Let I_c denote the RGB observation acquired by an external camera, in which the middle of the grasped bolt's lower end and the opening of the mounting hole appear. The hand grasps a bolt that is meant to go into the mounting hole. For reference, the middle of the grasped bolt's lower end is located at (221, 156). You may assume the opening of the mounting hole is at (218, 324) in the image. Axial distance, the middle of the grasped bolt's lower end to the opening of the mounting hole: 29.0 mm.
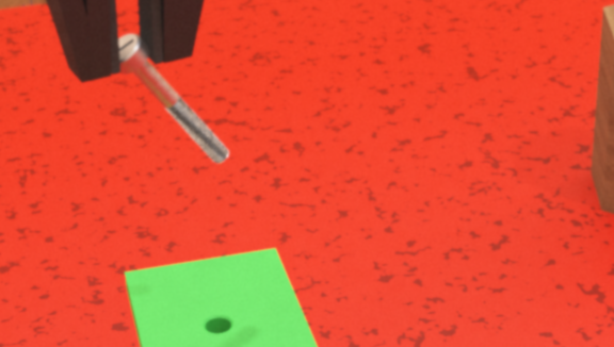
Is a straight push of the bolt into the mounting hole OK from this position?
No. Swing the bolt's top 29 degrees to the right and 15 degrees further from the camera, pivoting on its bottom. Shift the bolt 2.6 mm to the left and 4.3 mm nearer to the camera. Then slide it straight in.
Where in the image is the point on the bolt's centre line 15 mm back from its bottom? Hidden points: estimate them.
(168, 97)
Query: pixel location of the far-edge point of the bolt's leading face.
(219, 150)
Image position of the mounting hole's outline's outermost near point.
(218, 332)
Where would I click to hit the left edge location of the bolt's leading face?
(213, 160)
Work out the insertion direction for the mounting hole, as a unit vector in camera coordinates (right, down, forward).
[0.08, 0.88, 0.47]
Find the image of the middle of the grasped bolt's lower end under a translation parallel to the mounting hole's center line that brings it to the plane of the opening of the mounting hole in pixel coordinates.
(232, 307)
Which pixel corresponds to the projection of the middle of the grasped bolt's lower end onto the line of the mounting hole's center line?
(205, 171)
